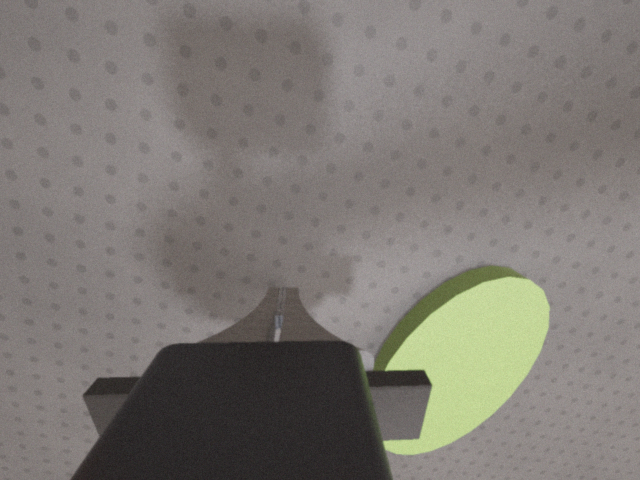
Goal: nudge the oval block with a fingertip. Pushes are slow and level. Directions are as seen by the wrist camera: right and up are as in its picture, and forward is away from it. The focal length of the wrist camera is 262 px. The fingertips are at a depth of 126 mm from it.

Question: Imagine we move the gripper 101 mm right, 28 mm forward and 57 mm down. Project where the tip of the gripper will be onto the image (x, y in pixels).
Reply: [462, 379]

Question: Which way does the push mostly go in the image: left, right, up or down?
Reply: right

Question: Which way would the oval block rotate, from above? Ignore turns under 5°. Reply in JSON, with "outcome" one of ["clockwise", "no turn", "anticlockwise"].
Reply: {"outcome": "no turn"}
